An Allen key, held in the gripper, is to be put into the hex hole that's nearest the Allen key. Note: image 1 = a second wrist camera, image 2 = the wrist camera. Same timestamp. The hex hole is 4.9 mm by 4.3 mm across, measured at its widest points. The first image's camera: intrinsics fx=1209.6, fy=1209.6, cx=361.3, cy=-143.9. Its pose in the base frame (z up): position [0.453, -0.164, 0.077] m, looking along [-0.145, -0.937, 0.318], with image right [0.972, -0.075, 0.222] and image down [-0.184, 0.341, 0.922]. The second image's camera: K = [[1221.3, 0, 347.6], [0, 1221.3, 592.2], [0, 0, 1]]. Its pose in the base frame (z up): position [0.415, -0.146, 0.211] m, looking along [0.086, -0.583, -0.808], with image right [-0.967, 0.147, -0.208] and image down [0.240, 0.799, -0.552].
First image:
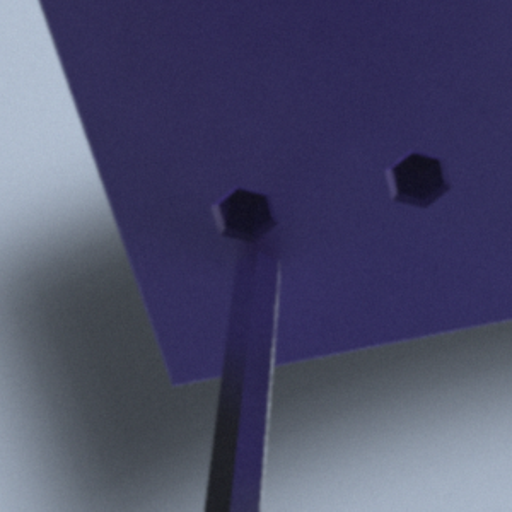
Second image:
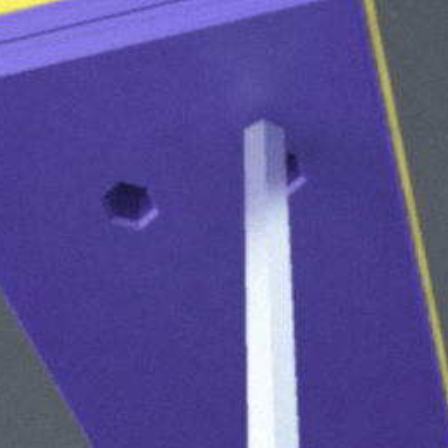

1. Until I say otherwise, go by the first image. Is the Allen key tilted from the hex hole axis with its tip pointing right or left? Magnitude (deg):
0°

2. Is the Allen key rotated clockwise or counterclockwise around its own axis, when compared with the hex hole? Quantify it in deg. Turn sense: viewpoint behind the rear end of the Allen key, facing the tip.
clockwise, 14°

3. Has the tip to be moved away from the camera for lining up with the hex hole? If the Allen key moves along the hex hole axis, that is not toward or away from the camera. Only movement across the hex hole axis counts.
no

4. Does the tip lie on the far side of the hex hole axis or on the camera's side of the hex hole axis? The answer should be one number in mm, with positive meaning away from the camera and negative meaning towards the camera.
+4.7
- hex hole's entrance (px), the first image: [244, 214]
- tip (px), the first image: [258, 269]
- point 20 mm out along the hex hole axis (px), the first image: [223, 383]
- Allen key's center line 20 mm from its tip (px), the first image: [239, 449]
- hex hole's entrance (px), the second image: [277, 173]
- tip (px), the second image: [264, 137]
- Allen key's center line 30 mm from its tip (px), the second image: [271, 359]
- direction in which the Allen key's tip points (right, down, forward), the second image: [-0.06, -0.82, 0.57]
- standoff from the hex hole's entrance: 1.1 mm
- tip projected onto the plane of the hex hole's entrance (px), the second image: [264, 130]
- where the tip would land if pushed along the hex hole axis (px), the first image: [259, 261]

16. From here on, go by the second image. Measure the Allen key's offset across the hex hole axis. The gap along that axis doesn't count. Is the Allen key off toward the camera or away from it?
toward

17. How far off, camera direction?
4.9 mm too close to the camera.
